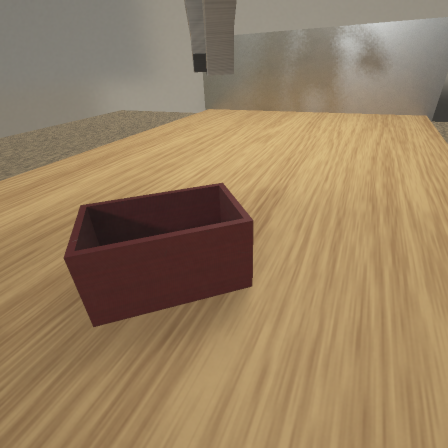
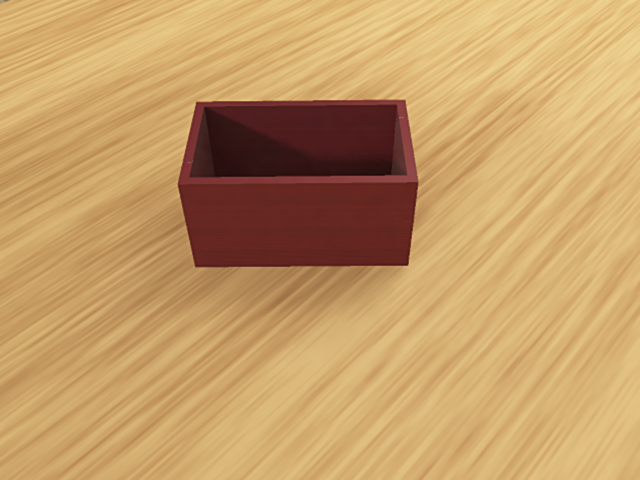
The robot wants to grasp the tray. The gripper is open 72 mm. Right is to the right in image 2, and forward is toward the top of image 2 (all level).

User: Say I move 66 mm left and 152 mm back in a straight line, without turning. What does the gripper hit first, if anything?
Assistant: Nothing
